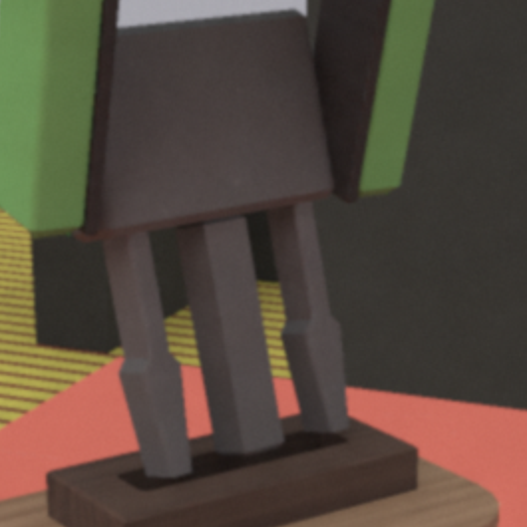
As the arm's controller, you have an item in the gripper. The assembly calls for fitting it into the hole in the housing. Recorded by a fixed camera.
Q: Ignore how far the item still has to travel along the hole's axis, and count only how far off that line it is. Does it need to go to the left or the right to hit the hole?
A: left
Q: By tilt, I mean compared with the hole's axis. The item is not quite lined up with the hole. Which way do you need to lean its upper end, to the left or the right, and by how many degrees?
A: To the right, 9.8°
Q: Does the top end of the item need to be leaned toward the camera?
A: Yes
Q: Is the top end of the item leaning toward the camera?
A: No
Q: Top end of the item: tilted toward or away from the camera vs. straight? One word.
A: away
